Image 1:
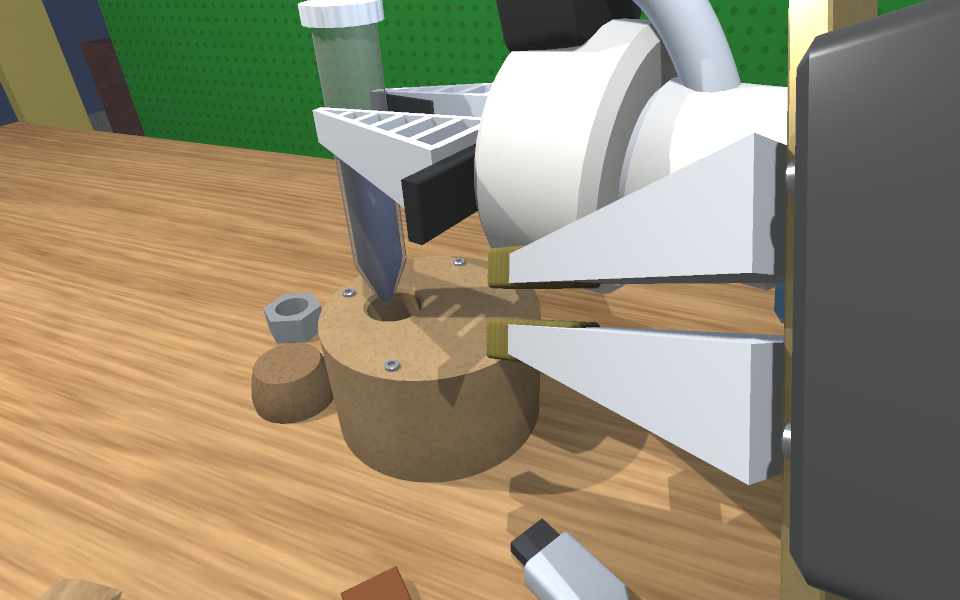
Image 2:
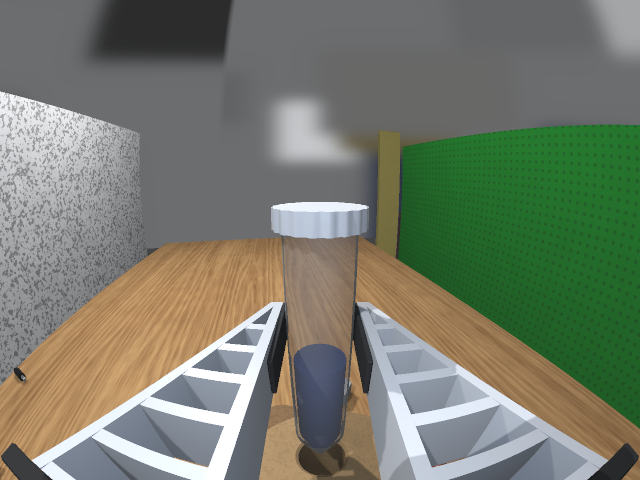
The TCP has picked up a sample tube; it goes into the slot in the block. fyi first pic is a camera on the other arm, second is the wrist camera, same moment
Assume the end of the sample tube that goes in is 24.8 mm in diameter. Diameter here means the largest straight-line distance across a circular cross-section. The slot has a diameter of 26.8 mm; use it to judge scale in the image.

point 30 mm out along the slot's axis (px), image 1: x=385, y=250
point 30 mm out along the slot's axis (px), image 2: x=322, y=428
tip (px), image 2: x=319, y=449
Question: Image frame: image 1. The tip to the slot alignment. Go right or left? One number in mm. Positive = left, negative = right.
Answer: -3.2
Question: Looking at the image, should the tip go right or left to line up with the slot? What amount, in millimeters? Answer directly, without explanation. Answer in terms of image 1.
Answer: right, 3.2 mm
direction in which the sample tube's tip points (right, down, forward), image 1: [0.04, 0.84, 0.54]
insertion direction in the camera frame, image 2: [0.00, 0.97, 0.23]
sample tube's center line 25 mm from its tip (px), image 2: x=319, y=426
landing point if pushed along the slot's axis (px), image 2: x=319, y=450
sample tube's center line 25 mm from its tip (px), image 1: x=379, y=255
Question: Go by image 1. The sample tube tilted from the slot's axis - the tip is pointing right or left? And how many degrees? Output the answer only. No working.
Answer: 0°
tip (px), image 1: x=386, y=300
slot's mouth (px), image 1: x=393, y=304
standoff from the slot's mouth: 1.7 mm
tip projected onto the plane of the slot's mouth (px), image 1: x=387, y=303
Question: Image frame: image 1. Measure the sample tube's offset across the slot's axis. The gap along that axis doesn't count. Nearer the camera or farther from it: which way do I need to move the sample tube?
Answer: Nearer the camera.
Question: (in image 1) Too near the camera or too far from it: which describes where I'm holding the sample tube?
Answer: Too far from it.
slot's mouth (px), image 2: x=322, y=455
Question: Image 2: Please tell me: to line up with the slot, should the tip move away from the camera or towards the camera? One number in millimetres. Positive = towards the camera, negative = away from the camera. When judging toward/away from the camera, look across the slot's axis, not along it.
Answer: 3.5
